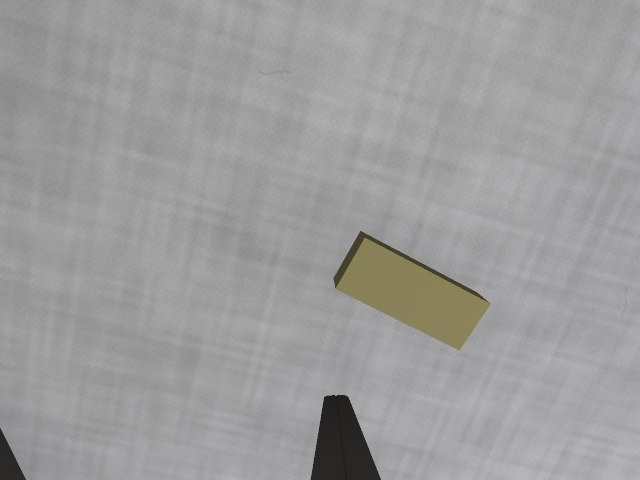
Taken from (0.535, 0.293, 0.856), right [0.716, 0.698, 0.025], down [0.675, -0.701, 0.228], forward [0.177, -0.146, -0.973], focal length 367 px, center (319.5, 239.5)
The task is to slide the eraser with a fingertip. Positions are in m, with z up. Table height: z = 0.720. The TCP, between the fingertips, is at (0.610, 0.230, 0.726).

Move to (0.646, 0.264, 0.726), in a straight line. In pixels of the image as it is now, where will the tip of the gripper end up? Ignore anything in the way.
(456, 398)

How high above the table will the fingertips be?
0.006 m

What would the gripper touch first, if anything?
Nothing
